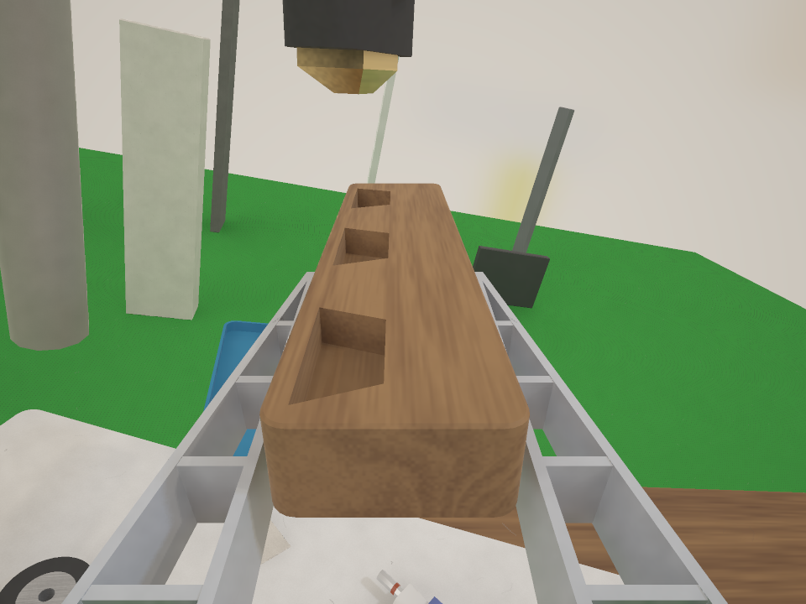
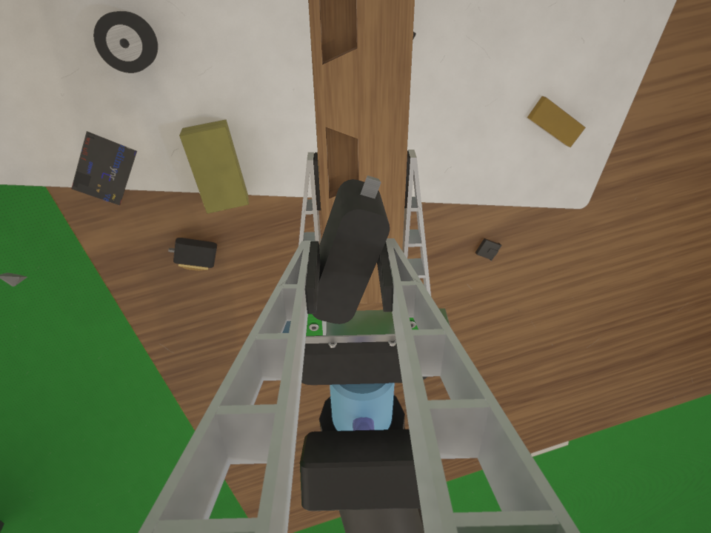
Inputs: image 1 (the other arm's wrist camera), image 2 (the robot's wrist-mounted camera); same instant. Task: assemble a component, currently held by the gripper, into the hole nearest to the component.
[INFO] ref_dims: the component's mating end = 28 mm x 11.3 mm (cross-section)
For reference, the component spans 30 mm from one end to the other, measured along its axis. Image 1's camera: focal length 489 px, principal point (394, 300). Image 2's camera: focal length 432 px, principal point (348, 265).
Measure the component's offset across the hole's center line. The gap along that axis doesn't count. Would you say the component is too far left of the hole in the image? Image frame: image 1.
Yes

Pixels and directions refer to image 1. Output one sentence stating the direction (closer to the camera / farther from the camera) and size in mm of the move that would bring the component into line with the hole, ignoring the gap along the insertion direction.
Move it 9.3 mm farther from the camera.

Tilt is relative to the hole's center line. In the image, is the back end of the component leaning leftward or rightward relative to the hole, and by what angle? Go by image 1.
Rightward, 2°

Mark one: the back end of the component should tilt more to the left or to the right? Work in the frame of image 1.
left

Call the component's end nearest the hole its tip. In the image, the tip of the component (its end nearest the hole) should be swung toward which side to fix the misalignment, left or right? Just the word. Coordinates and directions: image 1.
right
